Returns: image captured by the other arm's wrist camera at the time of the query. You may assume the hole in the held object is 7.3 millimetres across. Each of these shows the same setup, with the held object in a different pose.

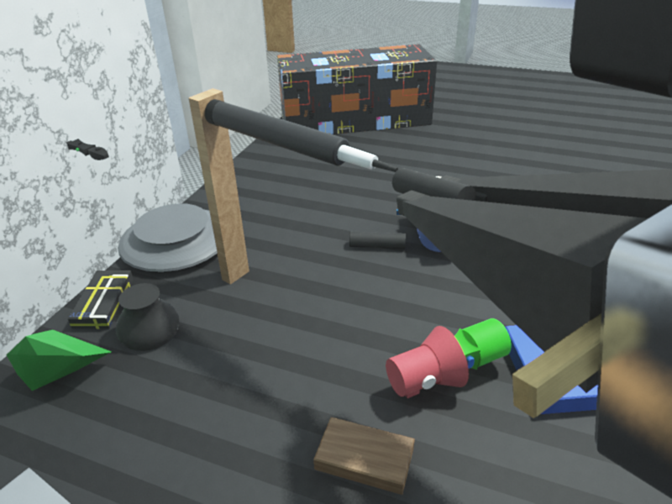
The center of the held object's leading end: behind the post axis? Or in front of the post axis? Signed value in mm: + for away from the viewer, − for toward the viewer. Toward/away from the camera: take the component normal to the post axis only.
3
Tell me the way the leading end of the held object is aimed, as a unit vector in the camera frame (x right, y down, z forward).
[-0.54, -0.30, 0.79]

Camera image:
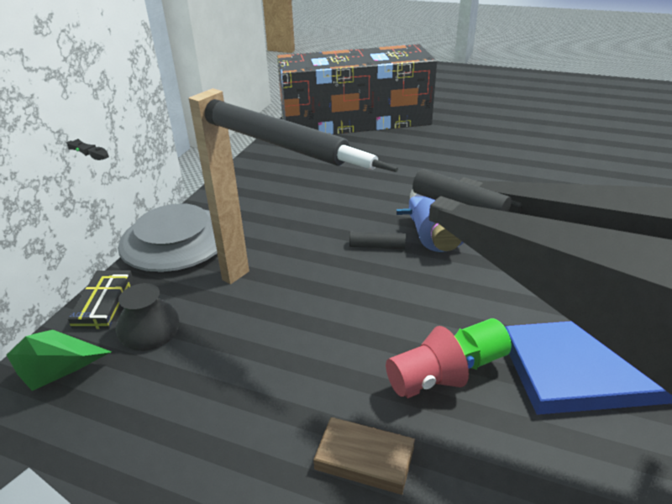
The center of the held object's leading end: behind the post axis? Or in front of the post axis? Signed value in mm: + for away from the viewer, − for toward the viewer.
1
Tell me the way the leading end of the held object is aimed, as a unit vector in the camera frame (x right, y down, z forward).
[-0.78, -0.36, 0.52]

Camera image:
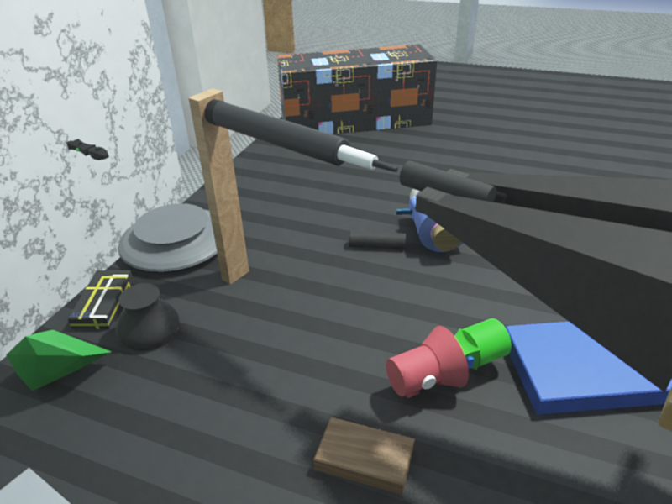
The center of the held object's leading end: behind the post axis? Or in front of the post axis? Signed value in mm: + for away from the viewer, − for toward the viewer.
0
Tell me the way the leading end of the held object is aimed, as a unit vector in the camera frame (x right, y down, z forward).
[-0.78, -0.35, 0.52]

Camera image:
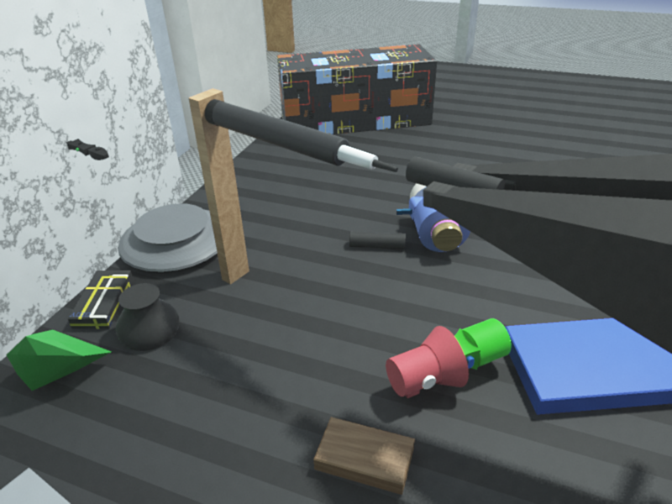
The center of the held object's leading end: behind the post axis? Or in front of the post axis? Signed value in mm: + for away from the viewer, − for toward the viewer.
-1
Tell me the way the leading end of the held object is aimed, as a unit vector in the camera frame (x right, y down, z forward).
[-0.80, -0.32, 0.51]

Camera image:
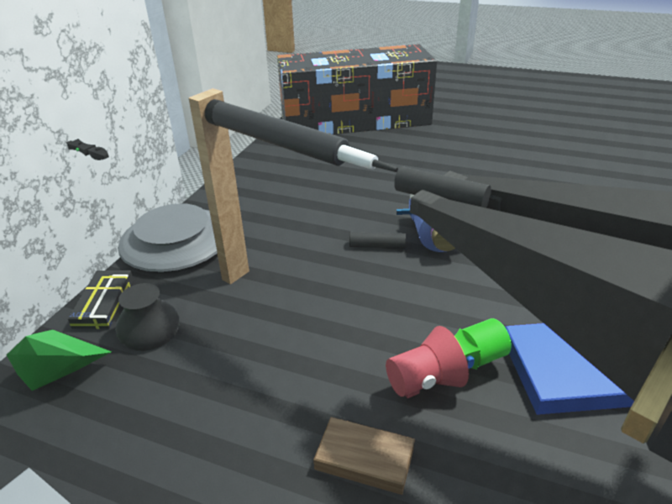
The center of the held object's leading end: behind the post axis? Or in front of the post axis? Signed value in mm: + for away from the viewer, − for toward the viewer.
2
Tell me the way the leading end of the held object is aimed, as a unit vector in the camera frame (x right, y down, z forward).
[-0.84, -0.27, 0.47]

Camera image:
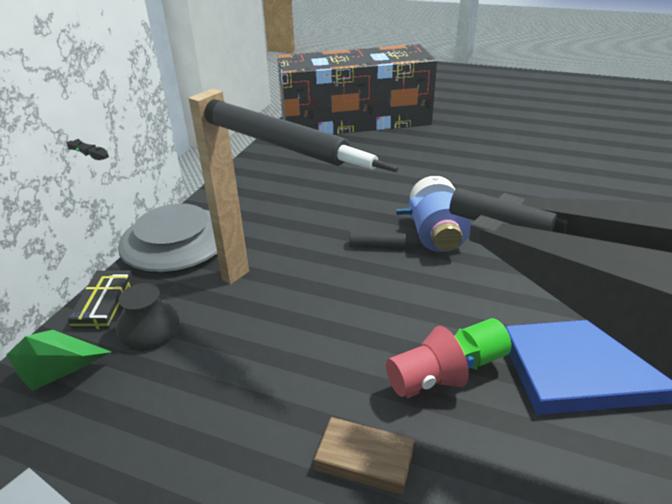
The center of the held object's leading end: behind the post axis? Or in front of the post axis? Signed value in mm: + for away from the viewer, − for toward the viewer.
-1
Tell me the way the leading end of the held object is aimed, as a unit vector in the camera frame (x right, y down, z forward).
[-0.84, -0.30, 0.45]

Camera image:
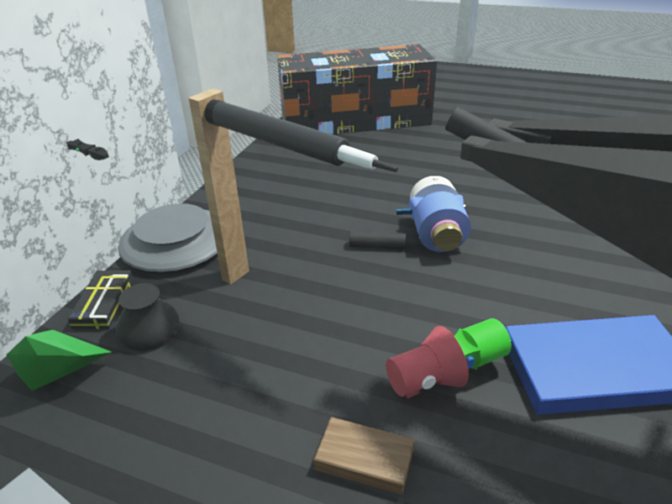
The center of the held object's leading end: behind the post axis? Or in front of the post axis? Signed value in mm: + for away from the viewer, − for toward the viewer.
13
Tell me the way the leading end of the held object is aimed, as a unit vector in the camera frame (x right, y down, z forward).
[-0.84, -0.51, 0.20]

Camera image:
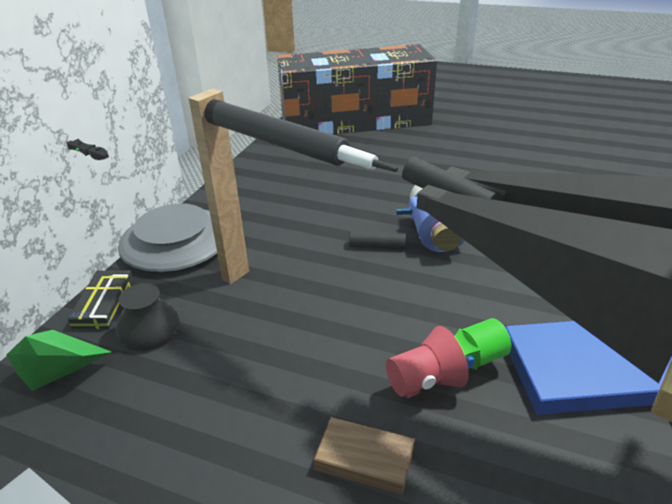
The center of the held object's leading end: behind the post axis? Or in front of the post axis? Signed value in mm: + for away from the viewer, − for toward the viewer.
3
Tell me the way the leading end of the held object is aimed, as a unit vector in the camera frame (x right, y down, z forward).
[-0.80, -0.46, 0.40]
